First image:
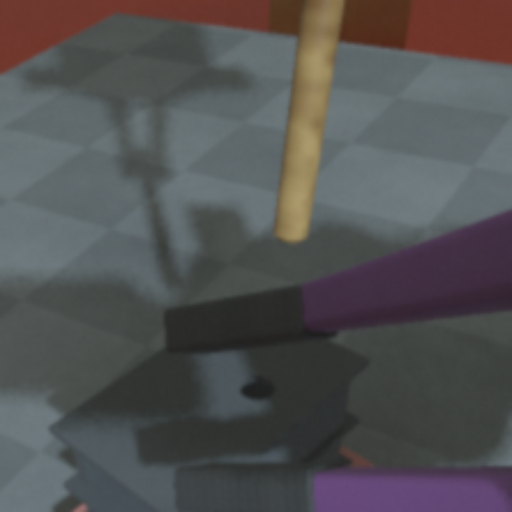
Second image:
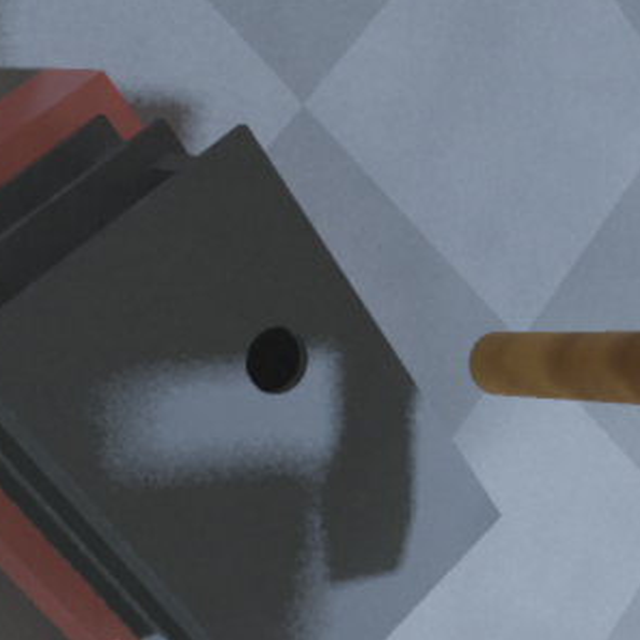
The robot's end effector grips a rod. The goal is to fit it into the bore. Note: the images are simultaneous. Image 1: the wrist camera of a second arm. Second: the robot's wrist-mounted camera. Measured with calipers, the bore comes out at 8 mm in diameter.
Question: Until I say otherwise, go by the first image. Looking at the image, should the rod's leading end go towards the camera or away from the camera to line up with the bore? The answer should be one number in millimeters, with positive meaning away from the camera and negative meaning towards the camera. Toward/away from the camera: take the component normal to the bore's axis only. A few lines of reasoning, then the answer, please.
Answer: The first image: tip at [289, 238], bore at [257, 387]
The second image: tip at [493, 363], bore at [277, 360]
Let g be the gap along the axis, d the offset away from the first image's camera, and s the offset to the right in the first image
s ≈ 5.1 mm
In the first image it looks 27.4 mm out along the axis: 0.74 g + 0.67 d - 0.01 s = 27.4
In the second image it looks 19.9 mm out along the axis: 0.53 g - 0.85 d - 0.02 s = 19.9
Solving: g = 37.3 mm, d = -0.3 mm
Final answer: 0.3
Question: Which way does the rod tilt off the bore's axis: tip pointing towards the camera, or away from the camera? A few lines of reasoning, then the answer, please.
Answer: If it were straight, the rod would be seen about 59° from end-on
It's seen about 71° from end-on
Its rear end leans 71 - 59 = 12° away from the camera, so its tip points towards the camera
Final answer: towards
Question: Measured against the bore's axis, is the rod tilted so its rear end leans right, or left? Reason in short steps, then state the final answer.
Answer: Tip at [289, 238]
30 mm back along its center line: [315, 56]
If it were straight, that would be at [299, 66]
The difference has a component of 15.9 px right
At about 6.49 px/mm, that's 15.9 / 6.49 = 2.4 mm
Its rear end leans asin(2.4 / 30) = 5° that way, so its tip points left
Final answer: right
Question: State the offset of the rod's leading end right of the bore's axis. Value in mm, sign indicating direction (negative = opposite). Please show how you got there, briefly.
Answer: Tip at [289, 238], bore at [257, 387]
Gap along the axis ≈ 37.4 mm
Pushed straight in, it lands at [280, 389]
Its miss has a component of 23.4 px right
Scale that way ≈ 4.6 px/mm
Offset = 23.4 / 4.6 = 5.1 mm
Final answer: 5.1
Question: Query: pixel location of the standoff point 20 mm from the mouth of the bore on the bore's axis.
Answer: [259, 314]
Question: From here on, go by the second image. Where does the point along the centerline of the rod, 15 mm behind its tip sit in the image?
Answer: [571, 365]
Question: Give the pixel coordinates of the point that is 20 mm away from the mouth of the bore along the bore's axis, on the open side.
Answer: [377, 386]
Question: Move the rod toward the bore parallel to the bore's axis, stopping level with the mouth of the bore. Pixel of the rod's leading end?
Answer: [290, 318]
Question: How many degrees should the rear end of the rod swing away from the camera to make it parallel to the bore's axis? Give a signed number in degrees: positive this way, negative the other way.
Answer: 12
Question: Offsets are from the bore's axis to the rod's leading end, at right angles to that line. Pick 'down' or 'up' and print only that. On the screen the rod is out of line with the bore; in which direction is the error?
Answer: up
